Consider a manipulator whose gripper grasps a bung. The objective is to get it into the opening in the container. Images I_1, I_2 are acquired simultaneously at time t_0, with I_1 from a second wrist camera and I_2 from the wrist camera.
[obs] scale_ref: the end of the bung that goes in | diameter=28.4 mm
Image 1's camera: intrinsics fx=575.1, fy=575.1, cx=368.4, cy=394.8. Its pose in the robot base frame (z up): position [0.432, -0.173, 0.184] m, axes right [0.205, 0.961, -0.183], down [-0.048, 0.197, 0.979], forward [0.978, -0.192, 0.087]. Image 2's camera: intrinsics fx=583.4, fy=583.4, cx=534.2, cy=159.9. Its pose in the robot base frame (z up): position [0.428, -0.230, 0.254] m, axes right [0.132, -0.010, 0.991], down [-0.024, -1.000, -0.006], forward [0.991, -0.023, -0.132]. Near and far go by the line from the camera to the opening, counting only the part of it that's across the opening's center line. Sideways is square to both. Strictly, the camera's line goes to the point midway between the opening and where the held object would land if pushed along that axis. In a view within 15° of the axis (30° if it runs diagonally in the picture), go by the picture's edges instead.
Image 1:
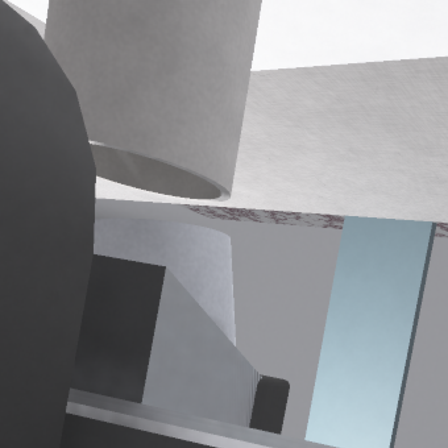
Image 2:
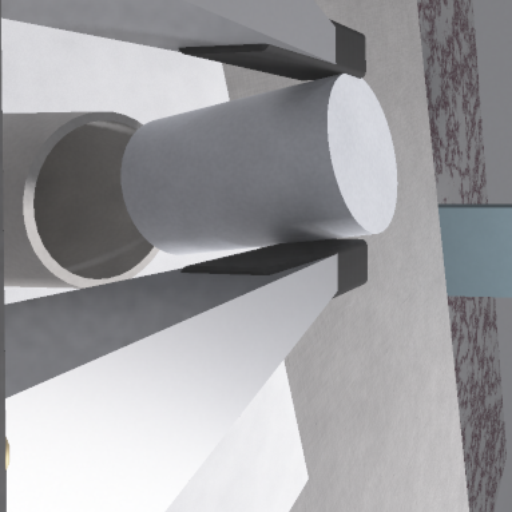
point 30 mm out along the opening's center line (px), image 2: (261, 199)

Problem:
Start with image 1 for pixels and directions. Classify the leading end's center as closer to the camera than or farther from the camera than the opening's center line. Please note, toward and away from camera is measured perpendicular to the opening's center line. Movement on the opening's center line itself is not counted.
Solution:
farther

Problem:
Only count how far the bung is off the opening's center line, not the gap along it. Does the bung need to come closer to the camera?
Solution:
Yes.
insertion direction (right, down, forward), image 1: [0.18, -0.98, -0.09]
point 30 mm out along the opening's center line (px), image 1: (112, 342)
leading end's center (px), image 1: (157, 234)

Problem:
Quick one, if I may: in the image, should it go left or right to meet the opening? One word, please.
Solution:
left

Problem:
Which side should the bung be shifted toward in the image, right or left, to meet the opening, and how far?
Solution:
Left, 5 mm
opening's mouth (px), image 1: (137, 173)
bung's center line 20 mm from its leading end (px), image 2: (274, 169)
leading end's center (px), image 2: (177, 186)

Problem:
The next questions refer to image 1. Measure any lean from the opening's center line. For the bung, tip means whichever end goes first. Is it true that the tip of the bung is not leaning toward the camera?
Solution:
Yes
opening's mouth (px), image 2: (110, 199)
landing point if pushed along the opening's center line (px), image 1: (164, 184)
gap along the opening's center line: 9 mm
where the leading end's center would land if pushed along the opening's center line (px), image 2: (135, 186)
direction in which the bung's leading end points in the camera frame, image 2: [-0.98, 0.17, 0.11]
